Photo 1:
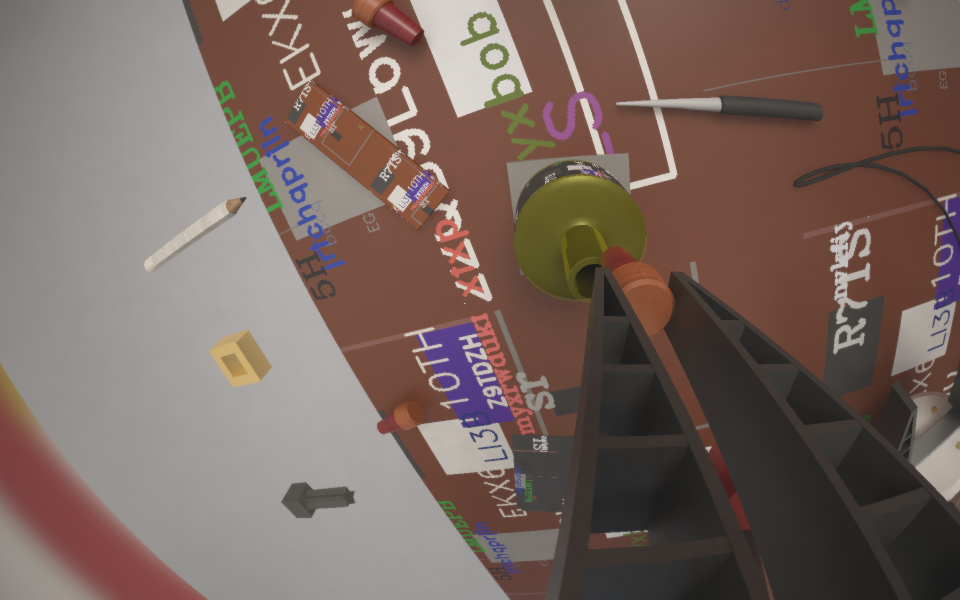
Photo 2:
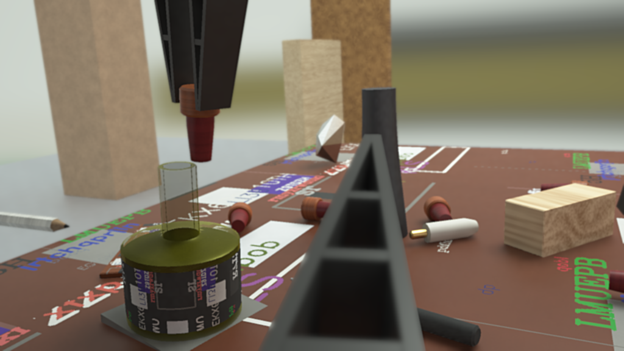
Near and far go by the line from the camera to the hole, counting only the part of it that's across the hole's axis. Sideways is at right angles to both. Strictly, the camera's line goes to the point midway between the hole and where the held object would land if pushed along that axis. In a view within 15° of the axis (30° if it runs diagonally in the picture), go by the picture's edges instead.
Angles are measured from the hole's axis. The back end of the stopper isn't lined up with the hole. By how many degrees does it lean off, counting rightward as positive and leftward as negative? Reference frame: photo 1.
+3°
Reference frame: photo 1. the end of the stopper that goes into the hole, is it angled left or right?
left
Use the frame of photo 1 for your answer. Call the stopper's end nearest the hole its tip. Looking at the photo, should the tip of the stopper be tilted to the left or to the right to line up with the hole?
To the right.
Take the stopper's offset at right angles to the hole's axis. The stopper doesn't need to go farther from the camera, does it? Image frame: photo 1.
Yes, it does.
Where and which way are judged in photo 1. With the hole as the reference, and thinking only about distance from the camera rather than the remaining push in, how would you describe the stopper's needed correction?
Further from the camera
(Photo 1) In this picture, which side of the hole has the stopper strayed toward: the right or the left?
It has strayed toward the right.
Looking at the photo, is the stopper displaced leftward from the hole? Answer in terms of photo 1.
No
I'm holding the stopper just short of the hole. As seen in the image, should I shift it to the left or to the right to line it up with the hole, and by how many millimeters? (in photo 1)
To the left, 8.9 mm
